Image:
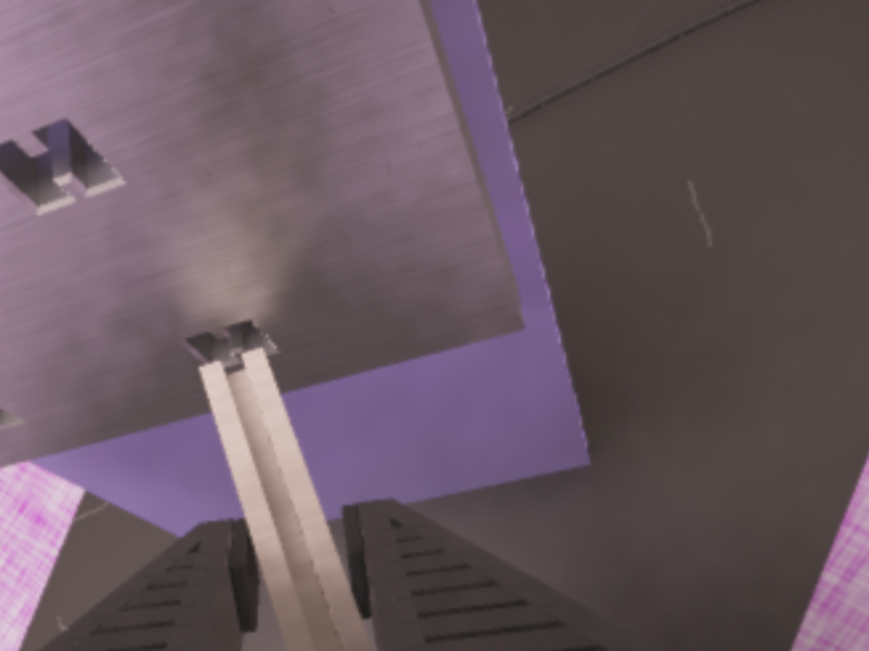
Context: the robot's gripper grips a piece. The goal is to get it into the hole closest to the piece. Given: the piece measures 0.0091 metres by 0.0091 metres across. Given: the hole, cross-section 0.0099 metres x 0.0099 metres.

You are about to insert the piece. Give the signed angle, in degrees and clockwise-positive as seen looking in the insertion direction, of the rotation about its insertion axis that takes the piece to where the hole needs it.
-16°
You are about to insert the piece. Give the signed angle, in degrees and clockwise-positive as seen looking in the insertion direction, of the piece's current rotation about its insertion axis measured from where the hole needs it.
+16°
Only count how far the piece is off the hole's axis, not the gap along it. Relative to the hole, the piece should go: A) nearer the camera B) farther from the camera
A
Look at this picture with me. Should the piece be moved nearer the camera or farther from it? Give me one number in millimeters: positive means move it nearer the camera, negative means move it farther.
+1.5 mm
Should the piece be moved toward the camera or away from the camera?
toward the camera
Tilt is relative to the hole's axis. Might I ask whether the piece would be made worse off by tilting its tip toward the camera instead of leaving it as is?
No
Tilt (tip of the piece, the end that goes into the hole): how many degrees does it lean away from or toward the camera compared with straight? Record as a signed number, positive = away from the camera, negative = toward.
20°
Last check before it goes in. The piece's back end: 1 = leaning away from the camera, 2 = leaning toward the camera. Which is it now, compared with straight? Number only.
2
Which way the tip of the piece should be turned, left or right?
It should be turned to the right.
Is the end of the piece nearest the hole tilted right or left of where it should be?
left
